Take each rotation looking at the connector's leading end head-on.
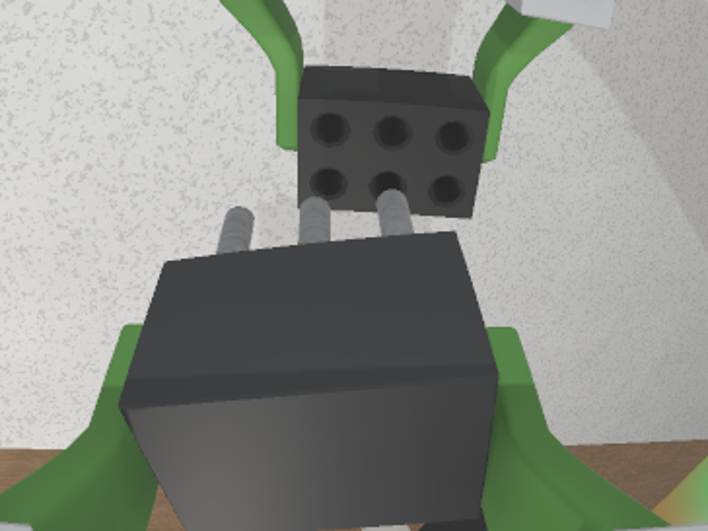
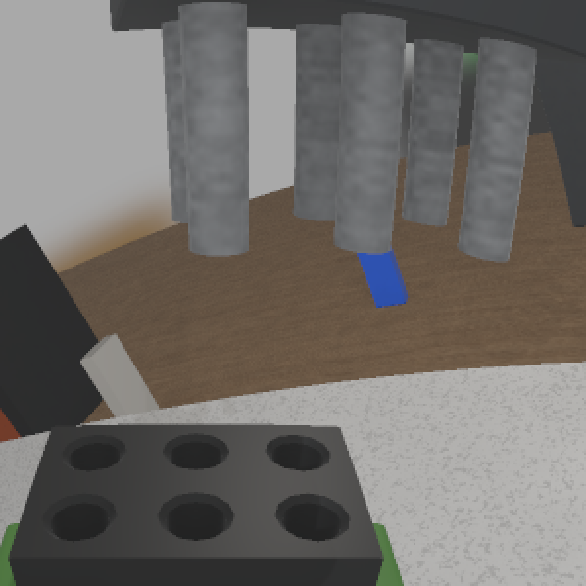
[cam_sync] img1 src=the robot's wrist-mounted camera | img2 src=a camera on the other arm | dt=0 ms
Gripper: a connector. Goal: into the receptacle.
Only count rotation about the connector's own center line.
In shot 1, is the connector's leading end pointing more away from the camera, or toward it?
away
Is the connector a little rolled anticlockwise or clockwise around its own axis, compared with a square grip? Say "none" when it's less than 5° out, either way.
clockwise
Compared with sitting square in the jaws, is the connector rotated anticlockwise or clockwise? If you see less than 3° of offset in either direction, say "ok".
clockwise
